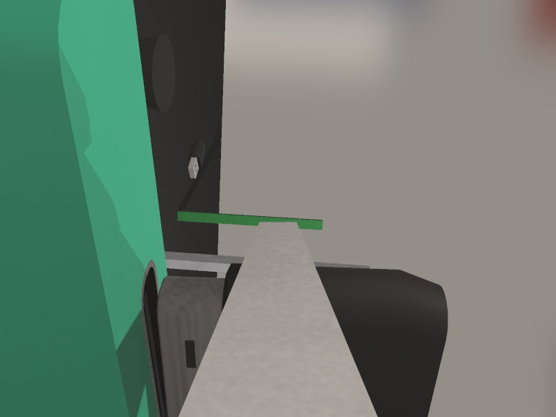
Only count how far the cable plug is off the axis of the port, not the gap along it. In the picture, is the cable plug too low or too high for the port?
It's too low in the picture.
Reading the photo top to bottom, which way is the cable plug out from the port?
Toward the bottom
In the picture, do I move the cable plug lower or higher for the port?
Move it higher in the picture.
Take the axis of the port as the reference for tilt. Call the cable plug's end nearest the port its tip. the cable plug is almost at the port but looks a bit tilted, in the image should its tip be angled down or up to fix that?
its tip should be angled down.
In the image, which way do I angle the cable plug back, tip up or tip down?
Tip down
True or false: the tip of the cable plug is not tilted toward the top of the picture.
False
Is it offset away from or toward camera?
Toward
